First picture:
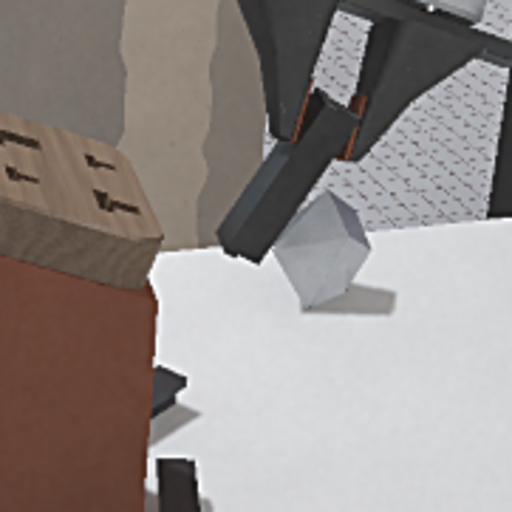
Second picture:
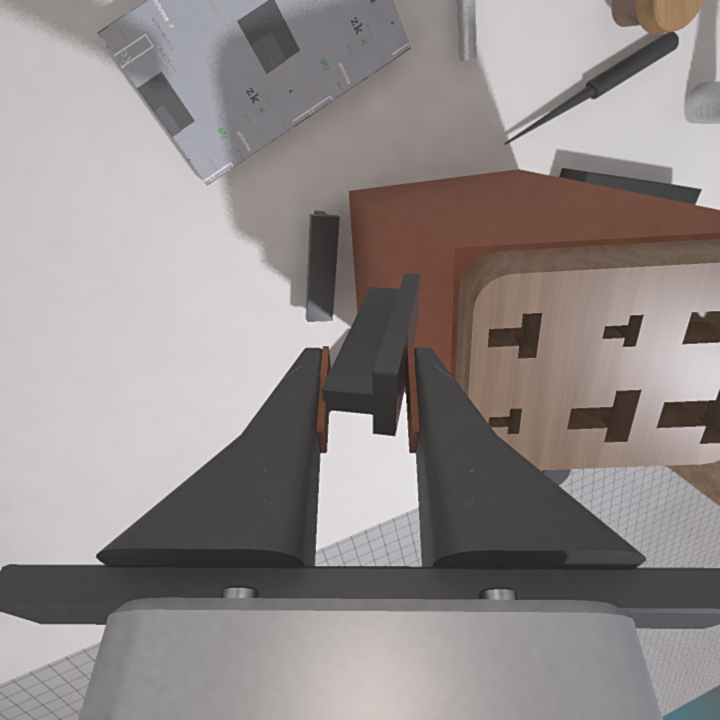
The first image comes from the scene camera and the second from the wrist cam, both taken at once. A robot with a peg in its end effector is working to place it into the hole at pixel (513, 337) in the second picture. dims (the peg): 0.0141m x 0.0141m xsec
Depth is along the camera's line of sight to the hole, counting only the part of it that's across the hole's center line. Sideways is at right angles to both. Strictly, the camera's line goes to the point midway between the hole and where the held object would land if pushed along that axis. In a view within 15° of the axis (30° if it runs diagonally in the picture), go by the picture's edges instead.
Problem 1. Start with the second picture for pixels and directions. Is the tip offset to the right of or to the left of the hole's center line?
left
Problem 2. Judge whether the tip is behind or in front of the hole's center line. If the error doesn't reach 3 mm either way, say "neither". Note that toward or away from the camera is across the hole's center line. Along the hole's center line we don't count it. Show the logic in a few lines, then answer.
The second picture: tip at (394, 296), hole at (513, 337)
The first picture: tip at (237, 252), hole at (118, 205)
Let g be the gap along the axis, d the offset away from the second picture's camera, and s the offset to the right in the second picture
s ≈ -27.8 mm
In the second picture it looks -26.4 mm out along the axis: 0.52 g + 0.84 d + 0.15 s = -26.4
In the first picture it looks 1.1 mm out along the axis: 0.94 g + 0.26 d - 0.21 s = 1.1
Solving: g = 2.8 mm, d = -28.2 mm
Final answer: in front
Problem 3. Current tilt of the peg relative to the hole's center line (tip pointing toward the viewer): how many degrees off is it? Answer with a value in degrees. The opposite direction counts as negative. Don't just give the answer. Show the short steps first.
Tip at (394, 296)
50 mm back along its center line: (364, 387)
If it were straight, that would be at (407, 393)
The difference has a component of 18.1 px toward the viewer
At about 4.36 px/mm, that's 18.1 / 4.36 = 4.2 mm
Its back end leans asin(4.2 / 50) = 5° that way, so its tip points away from the viewer
Final answer: -5
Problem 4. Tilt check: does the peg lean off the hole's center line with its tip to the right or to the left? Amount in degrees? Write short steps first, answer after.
Tip at (394, 296)
50 mm back along its center line: (364, 387)
If it were straight, that would be at (407, 393)
The difference has a component of 37.3 px to the left
At about 5.0 px/mm, that's 37.3 / 5.0 = 7.5 mm
Its back end leans asin(7.5 / 50) = 9° that way, so its tip points to the right
Final answer: 9 degrees right
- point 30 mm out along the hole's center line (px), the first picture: (154, 120)
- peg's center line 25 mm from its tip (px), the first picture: (283, 187)
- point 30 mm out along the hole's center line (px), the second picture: (545, 391)
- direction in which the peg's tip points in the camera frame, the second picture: [0.18, -0.48, 0.86]
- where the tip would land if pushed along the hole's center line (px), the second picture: (394, 292)
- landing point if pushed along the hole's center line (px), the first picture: (234, 259)
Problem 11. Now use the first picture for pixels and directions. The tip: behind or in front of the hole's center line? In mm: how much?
2.1 mm in front
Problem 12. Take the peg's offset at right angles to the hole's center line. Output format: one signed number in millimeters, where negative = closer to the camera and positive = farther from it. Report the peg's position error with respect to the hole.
-2.1
